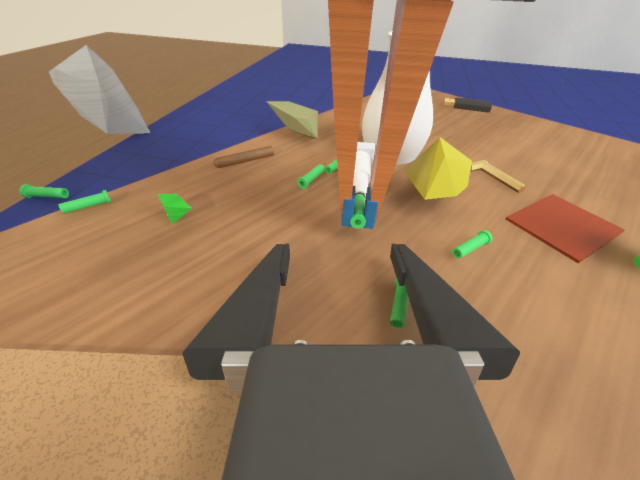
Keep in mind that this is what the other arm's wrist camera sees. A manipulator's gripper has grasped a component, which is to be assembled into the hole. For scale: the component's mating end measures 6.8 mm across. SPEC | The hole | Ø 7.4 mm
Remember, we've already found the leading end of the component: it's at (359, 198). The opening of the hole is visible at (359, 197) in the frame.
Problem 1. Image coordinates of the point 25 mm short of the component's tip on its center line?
(358, 219)
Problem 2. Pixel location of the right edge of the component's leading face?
(364, 198)
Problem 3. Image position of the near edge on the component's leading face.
(359, 194)
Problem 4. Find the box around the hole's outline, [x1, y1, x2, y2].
[353, 192, 364, 201]
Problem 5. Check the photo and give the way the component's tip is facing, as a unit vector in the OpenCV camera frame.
[0.12, -0.61, 0.78]
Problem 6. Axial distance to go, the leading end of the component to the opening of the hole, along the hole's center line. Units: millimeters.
1.7 mm
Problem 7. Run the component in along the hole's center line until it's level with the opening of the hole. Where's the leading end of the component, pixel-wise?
(359, 197)
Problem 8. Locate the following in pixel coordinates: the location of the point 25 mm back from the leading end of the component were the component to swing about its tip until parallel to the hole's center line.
(358, 221)
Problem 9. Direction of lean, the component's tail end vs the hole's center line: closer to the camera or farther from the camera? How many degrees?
closer, 4°
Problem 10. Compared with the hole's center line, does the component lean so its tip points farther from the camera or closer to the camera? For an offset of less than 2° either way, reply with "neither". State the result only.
farther
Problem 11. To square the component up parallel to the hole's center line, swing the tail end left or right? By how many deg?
right, 1°
